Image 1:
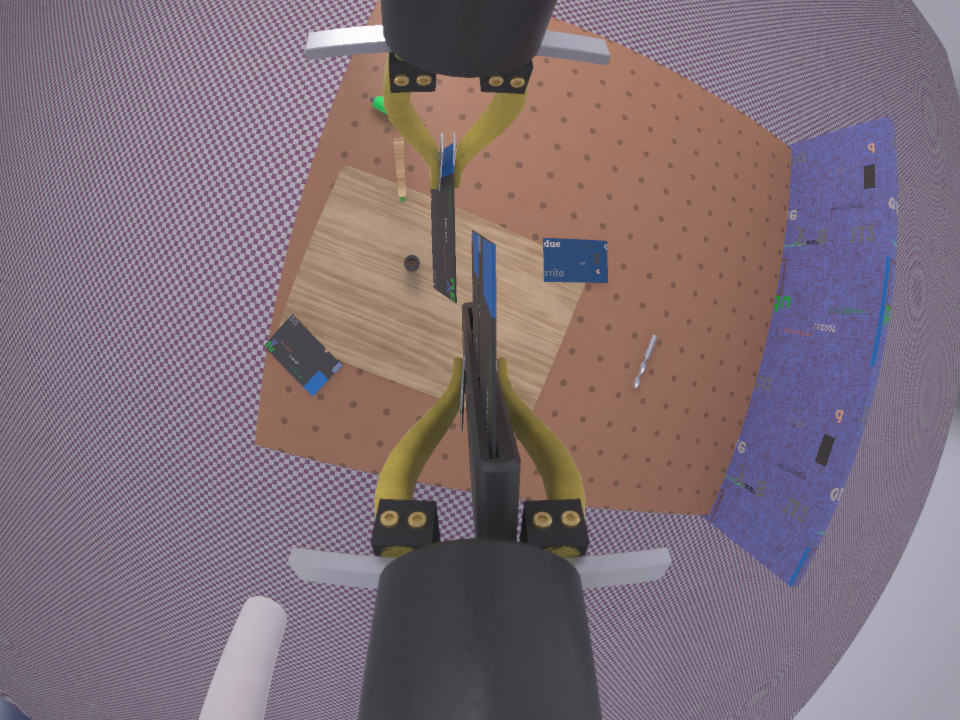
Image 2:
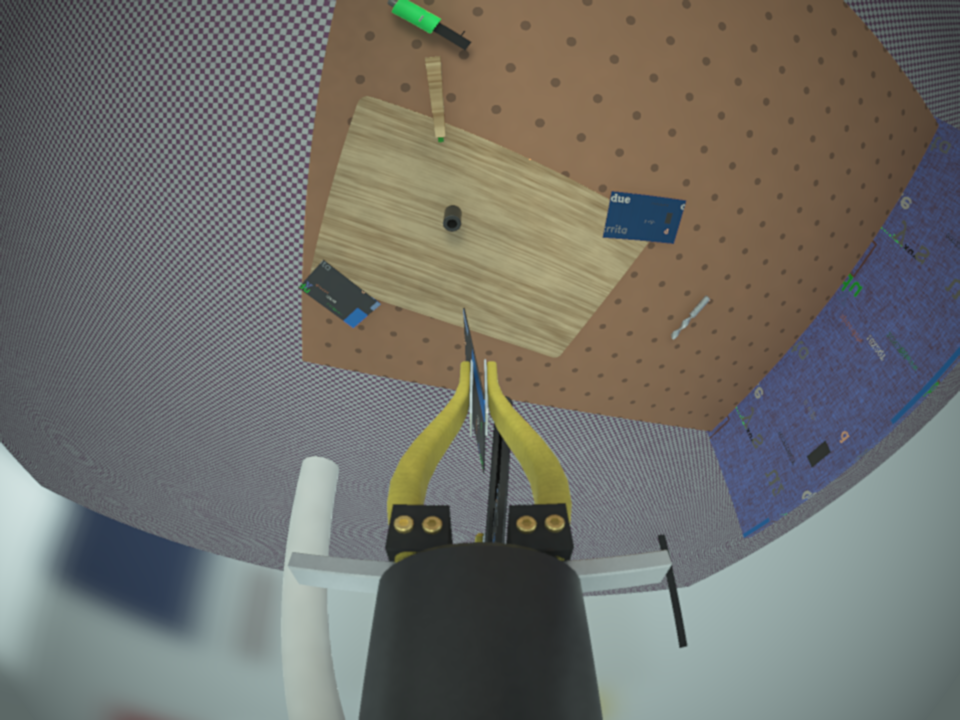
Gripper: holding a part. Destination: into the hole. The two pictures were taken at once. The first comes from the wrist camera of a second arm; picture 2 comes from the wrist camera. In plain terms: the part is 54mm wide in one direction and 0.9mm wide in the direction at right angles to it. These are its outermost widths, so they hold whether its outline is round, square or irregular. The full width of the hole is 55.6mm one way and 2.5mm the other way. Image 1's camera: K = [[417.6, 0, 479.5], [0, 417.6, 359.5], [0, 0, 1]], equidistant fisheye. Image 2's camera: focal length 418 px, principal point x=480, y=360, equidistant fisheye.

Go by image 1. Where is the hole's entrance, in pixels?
x=471, y=317

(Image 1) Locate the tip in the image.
x=443, y=295

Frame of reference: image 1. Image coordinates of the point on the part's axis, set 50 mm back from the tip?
x=441, y=211

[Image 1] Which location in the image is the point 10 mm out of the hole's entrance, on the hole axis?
x=471, y=300

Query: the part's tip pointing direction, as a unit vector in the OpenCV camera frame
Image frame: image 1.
[0.01, 0.94, 0.33]

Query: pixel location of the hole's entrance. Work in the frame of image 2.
x=499, y=458

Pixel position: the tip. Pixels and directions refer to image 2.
x=475, y=433

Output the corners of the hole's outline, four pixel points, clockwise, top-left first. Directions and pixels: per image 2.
x=499, y=419, x=503, y=419, x=498, y=500, x=494, y=500

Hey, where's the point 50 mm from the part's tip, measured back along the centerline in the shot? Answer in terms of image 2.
x=474, y=392

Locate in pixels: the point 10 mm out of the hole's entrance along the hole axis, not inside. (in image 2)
x=499, y=452

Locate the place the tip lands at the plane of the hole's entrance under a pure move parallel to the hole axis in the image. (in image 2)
x=475, y=440

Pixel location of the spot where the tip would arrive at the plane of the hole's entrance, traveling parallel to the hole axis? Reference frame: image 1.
x=444, y=314

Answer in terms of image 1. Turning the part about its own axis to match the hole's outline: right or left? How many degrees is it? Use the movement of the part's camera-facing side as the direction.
Left, 15.5°

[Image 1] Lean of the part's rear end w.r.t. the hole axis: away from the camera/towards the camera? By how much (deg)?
0.0°

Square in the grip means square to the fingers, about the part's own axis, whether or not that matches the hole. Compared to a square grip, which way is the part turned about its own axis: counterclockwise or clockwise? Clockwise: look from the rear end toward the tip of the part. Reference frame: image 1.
Counterclockwise

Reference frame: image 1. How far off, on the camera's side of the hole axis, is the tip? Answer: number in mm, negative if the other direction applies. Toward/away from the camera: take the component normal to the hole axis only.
-11

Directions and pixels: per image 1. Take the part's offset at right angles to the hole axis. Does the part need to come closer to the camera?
Yes.

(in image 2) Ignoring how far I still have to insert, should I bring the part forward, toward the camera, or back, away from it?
I should bring it forward.

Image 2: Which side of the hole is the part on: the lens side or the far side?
the far side

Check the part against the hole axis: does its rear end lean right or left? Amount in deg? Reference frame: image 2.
0.0°

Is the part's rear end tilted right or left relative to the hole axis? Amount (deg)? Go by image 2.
0.0°
